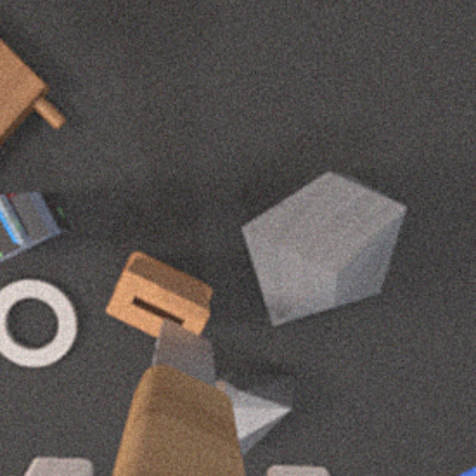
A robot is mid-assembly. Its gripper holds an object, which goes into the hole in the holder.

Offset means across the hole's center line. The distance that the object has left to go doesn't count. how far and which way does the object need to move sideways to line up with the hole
10 mm left
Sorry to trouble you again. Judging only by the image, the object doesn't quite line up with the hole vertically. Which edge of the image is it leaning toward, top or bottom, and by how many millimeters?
Bottom, 4 mm
